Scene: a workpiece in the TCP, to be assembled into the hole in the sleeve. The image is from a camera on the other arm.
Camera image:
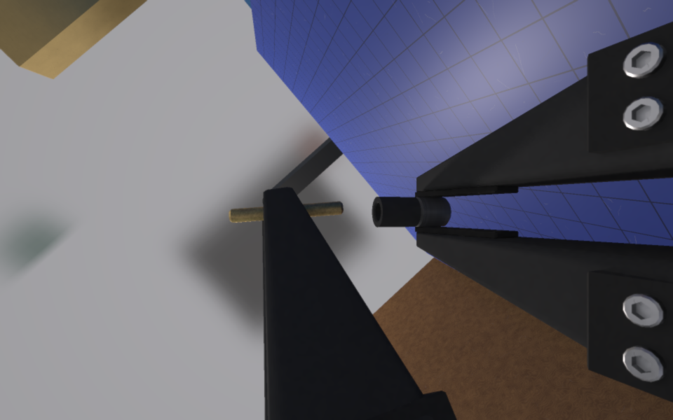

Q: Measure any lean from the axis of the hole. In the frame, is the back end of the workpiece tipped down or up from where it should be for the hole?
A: down

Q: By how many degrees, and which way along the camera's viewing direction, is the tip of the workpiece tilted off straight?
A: 6.9° toward the camera

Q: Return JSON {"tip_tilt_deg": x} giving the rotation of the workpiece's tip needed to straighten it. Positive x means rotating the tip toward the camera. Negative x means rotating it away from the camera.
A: {"tip_tilt_deg": -6.9}

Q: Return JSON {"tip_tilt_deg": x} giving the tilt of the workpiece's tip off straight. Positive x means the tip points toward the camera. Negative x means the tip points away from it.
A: {"tip_tilt_deg": 6.9}

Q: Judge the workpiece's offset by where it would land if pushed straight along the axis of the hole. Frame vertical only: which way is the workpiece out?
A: Toward the top

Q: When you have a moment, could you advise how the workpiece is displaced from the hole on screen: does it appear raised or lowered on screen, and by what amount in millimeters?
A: Raised, 1.5 mm
